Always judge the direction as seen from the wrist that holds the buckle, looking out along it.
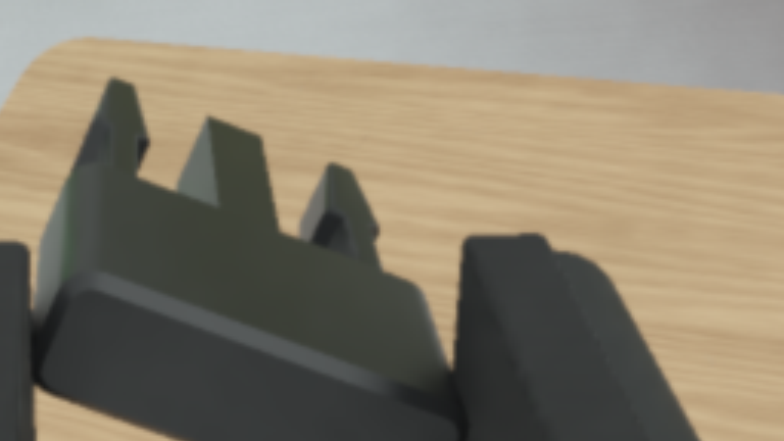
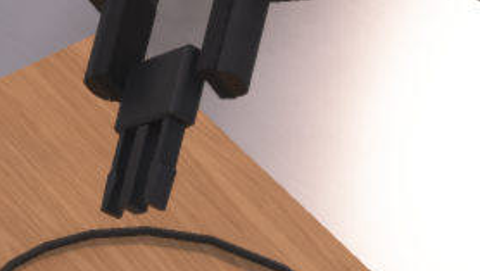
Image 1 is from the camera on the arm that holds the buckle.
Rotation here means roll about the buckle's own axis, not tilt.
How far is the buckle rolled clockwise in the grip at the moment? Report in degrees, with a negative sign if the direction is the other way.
22.6
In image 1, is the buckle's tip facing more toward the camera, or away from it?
away
